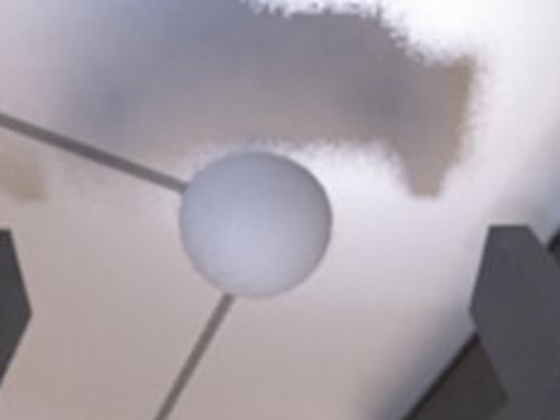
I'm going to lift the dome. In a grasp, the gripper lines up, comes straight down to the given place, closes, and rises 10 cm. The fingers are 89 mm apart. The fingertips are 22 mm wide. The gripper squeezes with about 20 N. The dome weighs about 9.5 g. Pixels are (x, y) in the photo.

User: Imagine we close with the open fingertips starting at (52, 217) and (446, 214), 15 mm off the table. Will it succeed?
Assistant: No
